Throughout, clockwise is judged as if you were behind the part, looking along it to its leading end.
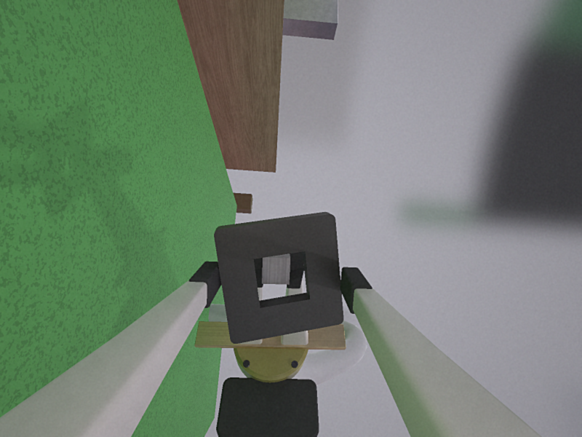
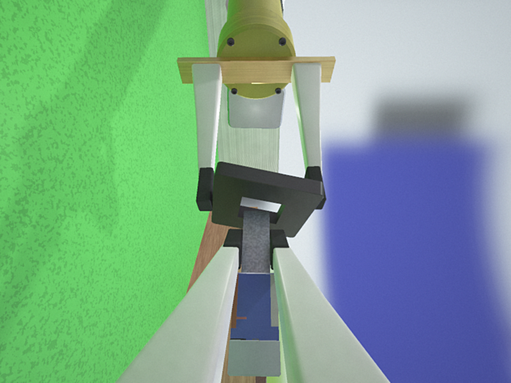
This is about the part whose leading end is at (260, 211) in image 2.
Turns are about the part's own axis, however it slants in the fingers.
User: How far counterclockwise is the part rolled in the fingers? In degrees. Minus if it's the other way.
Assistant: 9
